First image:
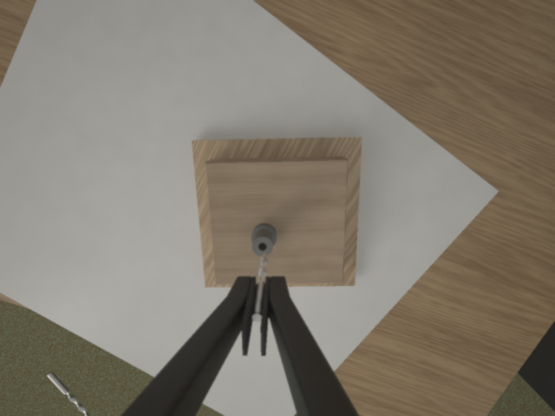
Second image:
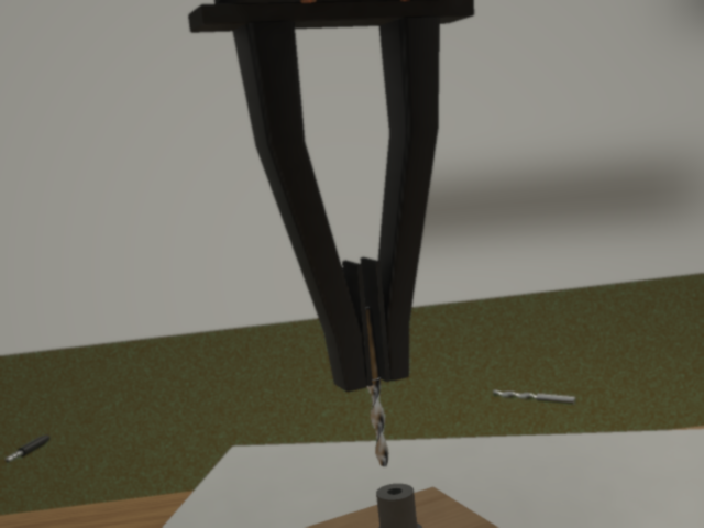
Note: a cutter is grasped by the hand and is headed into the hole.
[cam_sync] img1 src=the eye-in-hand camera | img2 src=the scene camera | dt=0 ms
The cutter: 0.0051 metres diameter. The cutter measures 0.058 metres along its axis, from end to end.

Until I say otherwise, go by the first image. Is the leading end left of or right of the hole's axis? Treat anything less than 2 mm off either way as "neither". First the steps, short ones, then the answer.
Leading end at x=265, y=256, hole at x=262, y=246
Gap along the axis ≈ 9.8 mm
Pushed straight in, it lands at x=266, y=250
Its miss has a component of 4.0 px right
Scale that way ≈ 1.55 px/mm
Offset = 4.0 / 1.55 = 2.6 mm
Final answer: right
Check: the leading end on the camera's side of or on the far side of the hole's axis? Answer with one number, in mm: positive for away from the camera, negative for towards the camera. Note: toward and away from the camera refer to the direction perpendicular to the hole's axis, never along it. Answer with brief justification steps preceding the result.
The first image: leading end at x=265, y=256, hole at x=262, y=246
The second image: leading end at x=383, y=464, hole at x=394, y=491
Let g be the gap along the axis, d the offset away from the first image's camera, and s the offset to the right in the first image
s ≈ 2.6 mm
In the first image it looks 5.7 mm out along the axis: 0.39 g + 0.92 d - 0.02 s = 5.7
In the second image it looks 9.5 mm out along the axis: 0.91 g + 0.39 d - 0.12 s = 9.5
Solving: g = 9.9 mm, d = 2.1 mm
Final answer: 2.1
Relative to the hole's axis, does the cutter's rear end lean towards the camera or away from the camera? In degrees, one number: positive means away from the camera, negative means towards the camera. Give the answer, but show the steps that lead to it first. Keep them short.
Leading end at x=265, y=256
50 mm back along its center line: x=258, y=306
If it were straight, that would be at x=258, y=302
The difference has a component of 4.5 px away from the camera
At about 1.94 px/mm, that's 4.5 / 1.94 = 2.3 mm
Its rear end leans asin(2.3 / 50) = 3° that way, so its leading end points towards the camera
Final answer: 3
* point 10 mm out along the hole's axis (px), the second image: x=392, y=465
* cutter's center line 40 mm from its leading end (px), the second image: x=370, y=356
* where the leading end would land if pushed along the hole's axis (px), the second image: x=386, y=490
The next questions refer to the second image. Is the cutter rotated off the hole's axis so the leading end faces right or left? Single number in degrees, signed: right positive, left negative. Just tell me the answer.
1
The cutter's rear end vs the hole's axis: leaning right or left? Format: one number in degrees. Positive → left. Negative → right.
1
